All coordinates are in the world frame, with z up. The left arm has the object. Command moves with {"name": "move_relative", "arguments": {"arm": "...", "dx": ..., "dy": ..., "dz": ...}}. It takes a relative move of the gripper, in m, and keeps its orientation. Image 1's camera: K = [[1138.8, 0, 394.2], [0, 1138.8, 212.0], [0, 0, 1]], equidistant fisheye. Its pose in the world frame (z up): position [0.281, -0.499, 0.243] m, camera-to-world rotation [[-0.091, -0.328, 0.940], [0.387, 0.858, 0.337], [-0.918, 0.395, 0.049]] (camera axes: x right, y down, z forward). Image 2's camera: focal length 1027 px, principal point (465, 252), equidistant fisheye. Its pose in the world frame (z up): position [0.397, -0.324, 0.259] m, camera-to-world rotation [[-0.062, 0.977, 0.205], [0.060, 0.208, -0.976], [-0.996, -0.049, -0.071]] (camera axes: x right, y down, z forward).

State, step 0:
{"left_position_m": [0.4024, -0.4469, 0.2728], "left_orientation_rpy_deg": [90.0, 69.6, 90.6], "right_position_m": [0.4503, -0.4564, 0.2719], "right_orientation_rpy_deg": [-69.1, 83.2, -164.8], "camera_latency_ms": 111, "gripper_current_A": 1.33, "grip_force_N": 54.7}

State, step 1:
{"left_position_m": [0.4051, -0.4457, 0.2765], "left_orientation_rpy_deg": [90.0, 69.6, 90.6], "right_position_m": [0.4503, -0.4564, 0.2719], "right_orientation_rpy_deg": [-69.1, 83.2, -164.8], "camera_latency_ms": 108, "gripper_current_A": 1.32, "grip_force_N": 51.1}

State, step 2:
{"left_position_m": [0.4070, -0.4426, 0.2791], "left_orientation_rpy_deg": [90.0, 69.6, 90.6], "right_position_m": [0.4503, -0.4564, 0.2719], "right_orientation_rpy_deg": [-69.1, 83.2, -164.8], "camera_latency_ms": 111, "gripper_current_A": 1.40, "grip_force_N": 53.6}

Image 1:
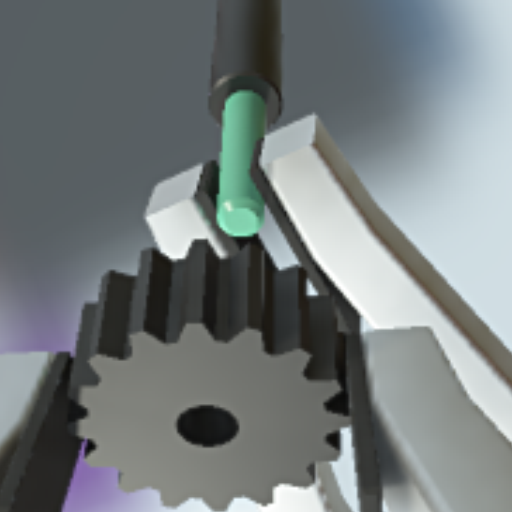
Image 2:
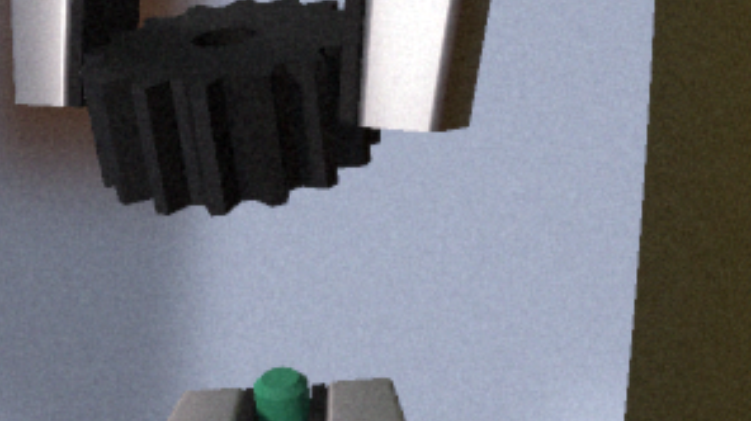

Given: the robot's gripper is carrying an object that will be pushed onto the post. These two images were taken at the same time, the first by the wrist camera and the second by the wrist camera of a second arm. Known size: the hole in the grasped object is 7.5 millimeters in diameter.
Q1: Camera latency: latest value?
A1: 111 ms
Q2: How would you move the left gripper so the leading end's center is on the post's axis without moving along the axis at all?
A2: {"name": "move_relative", "arguments": {"arm": "left", "dx": 0.0008, "dy": 0.0037, "dz": -0.0019}}
